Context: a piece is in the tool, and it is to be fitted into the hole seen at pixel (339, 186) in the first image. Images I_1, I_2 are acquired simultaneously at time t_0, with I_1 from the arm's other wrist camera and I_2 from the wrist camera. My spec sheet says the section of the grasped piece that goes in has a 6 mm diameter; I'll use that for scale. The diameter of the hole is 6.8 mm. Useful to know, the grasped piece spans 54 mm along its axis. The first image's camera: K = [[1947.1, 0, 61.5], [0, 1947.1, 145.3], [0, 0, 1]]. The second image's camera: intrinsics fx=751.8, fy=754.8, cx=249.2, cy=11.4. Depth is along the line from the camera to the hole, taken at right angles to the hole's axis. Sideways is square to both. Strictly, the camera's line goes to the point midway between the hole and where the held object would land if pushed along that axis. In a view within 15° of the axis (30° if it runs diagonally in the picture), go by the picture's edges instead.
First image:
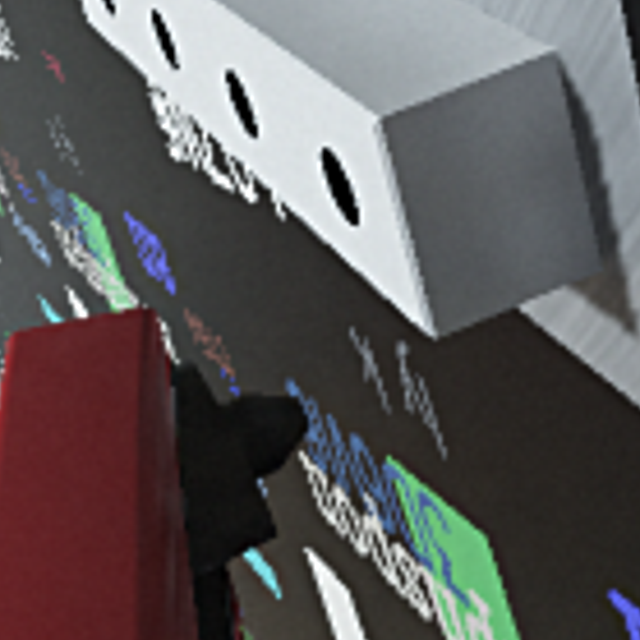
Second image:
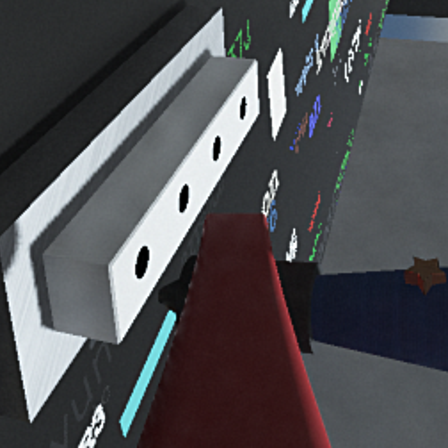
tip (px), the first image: (303, 411)
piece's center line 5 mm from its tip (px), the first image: (240, 442)
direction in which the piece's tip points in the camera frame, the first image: [0.90, -0.43, 0.08]
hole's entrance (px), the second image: (142, 262)
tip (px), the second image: (160, 294)
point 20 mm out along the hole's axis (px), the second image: (235, 278)
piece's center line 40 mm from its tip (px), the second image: (389, 313)
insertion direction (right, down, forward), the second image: [-0.96, -0.06, 0.28]
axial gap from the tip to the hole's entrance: 12 mm
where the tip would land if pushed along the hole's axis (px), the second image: (101, 284)
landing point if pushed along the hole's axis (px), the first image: (449, 350)

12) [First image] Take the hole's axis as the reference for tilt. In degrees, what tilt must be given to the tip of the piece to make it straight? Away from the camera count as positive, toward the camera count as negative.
+4°

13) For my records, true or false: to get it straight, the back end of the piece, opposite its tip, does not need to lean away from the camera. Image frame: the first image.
True

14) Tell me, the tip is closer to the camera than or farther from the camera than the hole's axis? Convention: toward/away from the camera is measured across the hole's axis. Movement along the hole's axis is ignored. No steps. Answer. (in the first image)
closer

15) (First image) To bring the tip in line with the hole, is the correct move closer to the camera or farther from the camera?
farther

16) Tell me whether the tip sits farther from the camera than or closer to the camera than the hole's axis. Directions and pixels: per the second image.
closer
